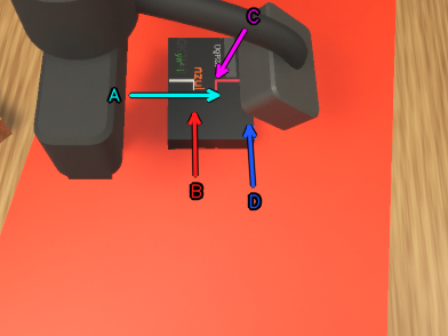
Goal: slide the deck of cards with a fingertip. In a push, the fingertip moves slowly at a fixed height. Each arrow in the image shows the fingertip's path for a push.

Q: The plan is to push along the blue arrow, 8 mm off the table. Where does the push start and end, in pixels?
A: From (253, 185) to (249, 126)

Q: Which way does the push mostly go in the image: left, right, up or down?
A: up

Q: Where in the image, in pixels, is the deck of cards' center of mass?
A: (208, 92)

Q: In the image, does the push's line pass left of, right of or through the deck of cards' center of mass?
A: Right of it

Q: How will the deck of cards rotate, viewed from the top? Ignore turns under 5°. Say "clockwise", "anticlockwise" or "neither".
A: anticlockwise
